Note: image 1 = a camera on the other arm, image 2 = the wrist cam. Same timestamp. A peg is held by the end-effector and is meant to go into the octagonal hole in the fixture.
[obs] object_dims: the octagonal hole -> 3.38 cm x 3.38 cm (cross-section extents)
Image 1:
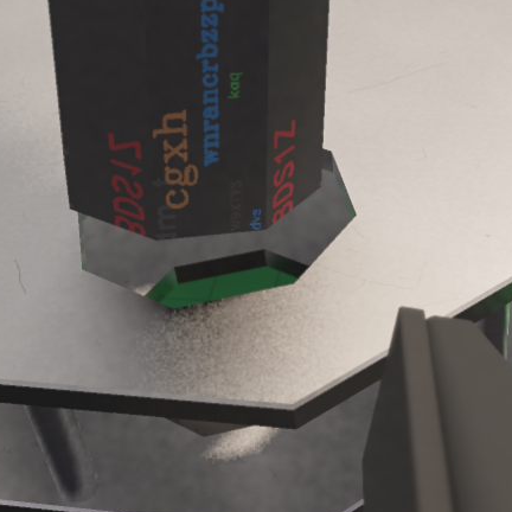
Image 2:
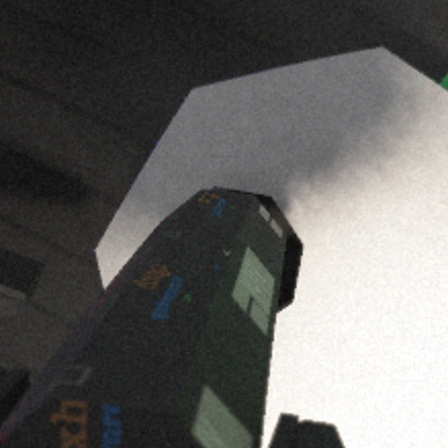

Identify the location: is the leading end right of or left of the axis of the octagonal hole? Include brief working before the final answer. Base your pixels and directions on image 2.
Leading end at (220, 254), octagonal hole at (229, 261)
Gap along the axis ≈ 6.6 mm
Pushed straight in, it lands at (226, 251)
Its miss has a component of 3.0 px left
Scale that way ≈ 4.07 px/mm
Offset = 3.0 / 4.07 = 0.7 mm
Final answer: left

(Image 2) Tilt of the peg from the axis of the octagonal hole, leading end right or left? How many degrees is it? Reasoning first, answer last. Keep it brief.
Leading end at (220, 254)
50 mm back along its center line: (189, 327)
If it were straight, that would be at (155, 279)
The difference has a component of 29.1 px right
At about 5.57 px/mm, that's 29.1 / 5.57 = 5.2 mm
Its back end leans asin(5.2 / 50) = 6° that way, so its leading end points left
Final answer: 6° left

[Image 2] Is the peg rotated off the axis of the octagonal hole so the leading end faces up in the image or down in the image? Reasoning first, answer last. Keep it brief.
Leading end at (220, 254)
50 mm back along its center line: (189, 327)
If it were straight, that would be at (155, 279)
The difference has a component of 50.1 px down in the image
At about 5.84 px/mm, that's 50.1 / 5.84 = 8.6 mm
Its back end leans asin(8.6 / 50) = 10° that way, so its leading end points up in the image
Final answer: up

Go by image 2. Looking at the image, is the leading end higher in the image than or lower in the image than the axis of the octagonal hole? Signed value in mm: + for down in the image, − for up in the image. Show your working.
Leading end at (220, 254), octagonal hole at (229, 261)
Gap along the axis ≈ 6.6 mm
Pushed straight in, it lands at (226, 251)
Its miss has a component of 9.2 px up in the image
Scale that way ≈ 4.17 px/mm
Offset = 9.2 / 4.17 = 2.2 mm
Final answer: -2.2
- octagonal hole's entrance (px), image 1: (213, 207)
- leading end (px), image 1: (191, 173)
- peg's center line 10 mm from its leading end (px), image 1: (188, 97)
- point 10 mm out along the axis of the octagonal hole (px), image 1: (201, 142)
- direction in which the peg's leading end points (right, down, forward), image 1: [-0.05, 0.84, 0.53]
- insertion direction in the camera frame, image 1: [0.06, 0.74, 0.67]
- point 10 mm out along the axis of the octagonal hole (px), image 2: (220, 265)
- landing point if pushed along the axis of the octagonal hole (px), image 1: (199, 215)
